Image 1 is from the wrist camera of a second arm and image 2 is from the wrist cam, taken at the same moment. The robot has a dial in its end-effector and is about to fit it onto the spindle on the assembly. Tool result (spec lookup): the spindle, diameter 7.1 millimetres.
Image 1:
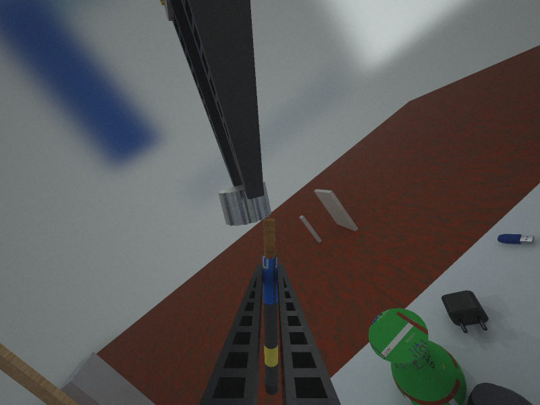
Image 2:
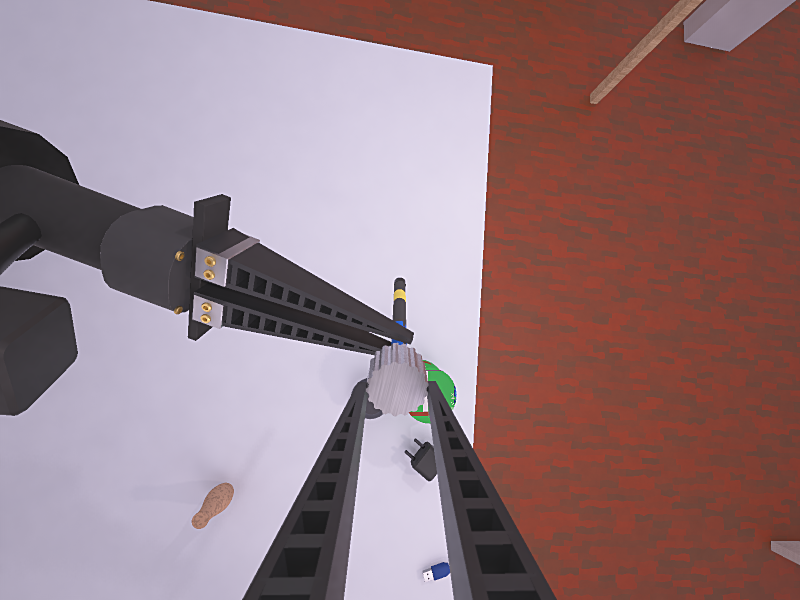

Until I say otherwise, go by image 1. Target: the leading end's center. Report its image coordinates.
(248, 217)
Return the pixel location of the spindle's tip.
(269, 219)
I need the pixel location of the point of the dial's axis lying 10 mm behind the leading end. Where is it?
(244, 201)
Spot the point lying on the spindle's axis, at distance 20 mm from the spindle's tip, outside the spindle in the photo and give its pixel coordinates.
(268, 186)
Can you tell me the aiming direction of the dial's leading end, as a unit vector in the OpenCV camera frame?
[0.20, 0.96, 0.20]
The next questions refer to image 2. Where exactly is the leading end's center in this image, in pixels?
(397, 368)
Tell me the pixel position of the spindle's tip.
(398, 384)
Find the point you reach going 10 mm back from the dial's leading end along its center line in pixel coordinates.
(397, 379)
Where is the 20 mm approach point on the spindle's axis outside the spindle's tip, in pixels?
(398, 415)
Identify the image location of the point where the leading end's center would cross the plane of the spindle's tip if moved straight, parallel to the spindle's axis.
(397, 364)
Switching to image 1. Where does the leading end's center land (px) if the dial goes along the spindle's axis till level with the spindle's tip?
(248, 222)
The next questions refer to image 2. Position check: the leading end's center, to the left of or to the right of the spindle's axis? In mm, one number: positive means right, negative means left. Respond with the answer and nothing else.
-0.8
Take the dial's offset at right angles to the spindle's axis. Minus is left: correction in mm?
0.8 mm
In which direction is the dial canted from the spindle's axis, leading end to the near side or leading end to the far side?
far side
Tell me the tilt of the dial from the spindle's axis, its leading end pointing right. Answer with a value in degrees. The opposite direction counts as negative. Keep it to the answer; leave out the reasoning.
-1
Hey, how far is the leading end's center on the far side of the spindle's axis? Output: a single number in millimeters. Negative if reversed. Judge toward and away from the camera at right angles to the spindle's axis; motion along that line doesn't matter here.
-12.7
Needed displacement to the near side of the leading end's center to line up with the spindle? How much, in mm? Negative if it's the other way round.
-12.7
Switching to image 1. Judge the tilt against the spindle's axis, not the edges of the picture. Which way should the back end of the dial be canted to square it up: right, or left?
It should be canted right.
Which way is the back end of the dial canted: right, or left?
It's canted left.
